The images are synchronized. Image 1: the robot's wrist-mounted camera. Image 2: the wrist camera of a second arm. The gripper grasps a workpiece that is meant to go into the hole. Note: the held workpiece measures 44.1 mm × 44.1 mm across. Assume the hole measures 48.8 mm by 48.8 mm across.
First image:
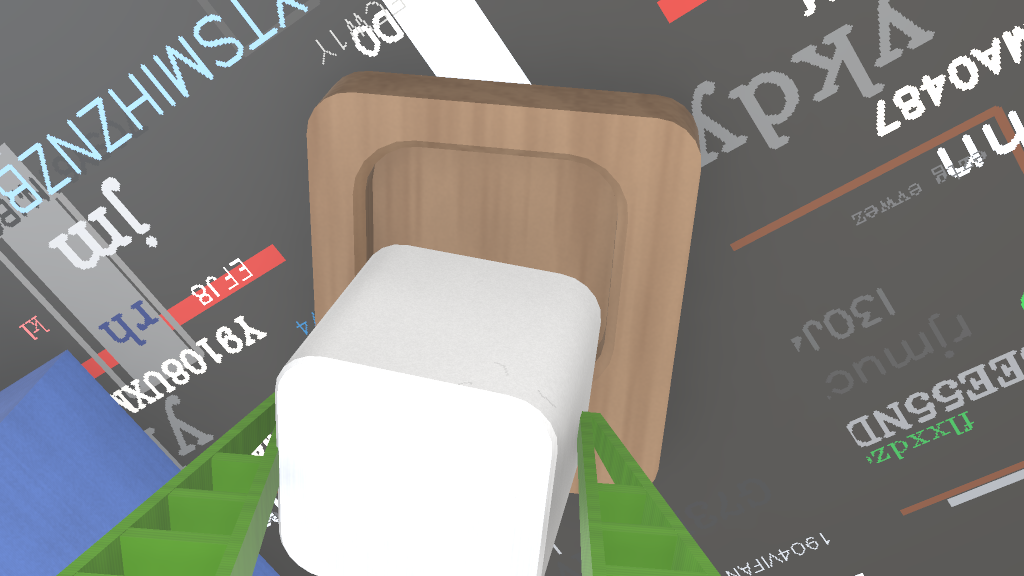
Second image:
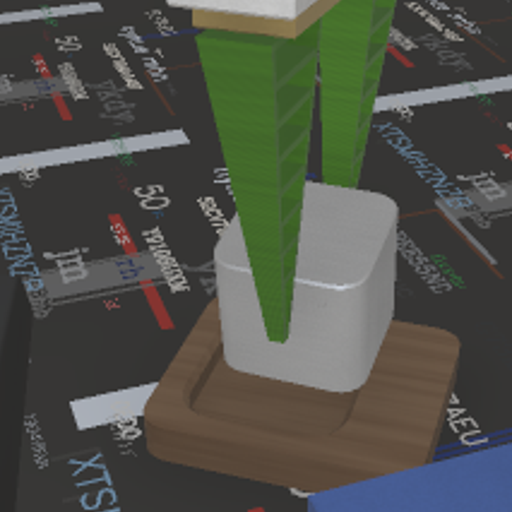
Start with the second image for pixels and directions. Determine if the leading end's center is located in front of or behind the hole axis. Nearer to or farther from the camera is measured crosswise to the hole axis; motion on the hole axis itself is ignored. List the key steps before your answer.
The second image: leading end at (310, 333), hole at (279, 373)
The first image: leading end at (476, 361), hole at (486, 273)
Let g be the gap along the axis, d the offset away from the second image's camera, and s the offset to the right in the second image
s ≈ 9.5 mm
In the second image it looks 12.1 mm out along the axis: 0.78 g + 0.62 d - 0.01 s = 12.1
In the first image it looks 2.8 mm across the axis (right is positive): 0.88 d + 0.48 s = 2.8
Solving: g = 17.2 mm, d = -2.0 mm
Answer: In front
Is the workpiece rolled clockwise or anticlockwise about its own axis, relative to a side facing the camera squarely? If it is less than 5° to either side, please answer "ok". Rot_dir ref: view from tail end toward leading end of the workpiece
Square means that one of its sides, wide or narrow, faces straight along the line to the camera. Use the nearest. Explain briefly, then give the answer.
Across its leading end, its midline runs from (244, 320) to (378, 347)
Square to the camera, that would run from (240, 335) to (380, 331)
So it's rolled about 19° clockwise
Answer: Clockwise
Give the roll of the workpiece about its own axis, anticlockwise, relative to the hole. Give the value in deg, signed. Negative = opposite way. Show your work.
Across its leading end, its midline runs from (244, 320) to (378, 347)
Matched to the hole, that would run from (243, 321) to (378, 345)
So it's rolled about 2° clockwise
Answer: -2
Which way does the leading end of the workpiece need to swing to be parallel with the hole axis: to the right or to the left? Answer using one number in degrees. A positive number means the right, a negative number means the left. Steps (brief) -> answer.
Leading end at (310, 333)
30 mm back along its center line: (308, 256)
If it were straight, that would be at (311, 249)
The difference has a component of 3.5 px to the left
At about 3.49 px/mm, that's 3.5 / 3.49 = 1.0 mm
Its tail end leans asin(1.0 / 30) = 2° that way, so its leading end points to the right
Answer: -2
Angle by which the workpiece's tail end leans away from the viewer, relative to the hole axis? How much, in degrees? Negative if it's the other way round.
-7
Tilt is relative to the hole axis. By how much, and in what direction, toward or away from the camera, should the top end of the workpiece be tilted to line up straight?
7° away from the camera
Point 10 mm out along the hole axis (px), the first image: (479, 298)
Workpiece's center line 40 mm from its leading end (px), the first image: (408, 495)
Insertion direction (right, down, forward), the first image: [0.11, -0.47, 0.87]
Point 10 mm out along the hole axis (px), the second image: (279, 348)
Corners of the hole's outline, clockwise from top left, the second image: (231, 317), (373, 342), (334, 438), (178, 406)
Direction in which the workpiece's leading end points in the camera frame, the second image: [0.04, 0.72, 0.69]
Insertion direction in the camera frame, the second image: [0.00, 0.80, 0.61]
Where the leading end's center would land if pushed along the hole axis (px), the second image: (309, 377)
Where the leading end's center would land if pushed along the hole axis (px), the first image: (488, 316)
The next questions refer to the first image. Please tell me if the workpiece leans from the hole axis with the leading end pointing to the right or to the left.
Right
